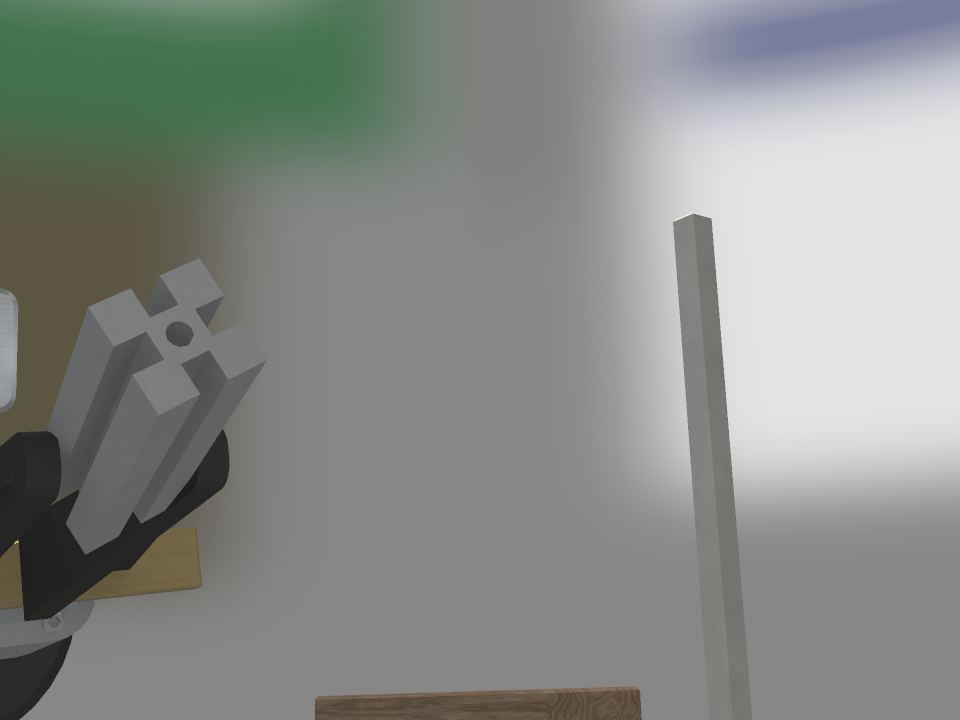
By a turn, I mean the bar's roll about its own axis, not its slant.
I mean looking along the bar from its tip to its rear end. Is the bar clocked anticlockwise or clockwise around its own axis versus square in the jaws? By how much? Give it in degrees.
anticlockwise, 24°
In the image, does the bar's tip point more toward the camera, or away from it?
toward
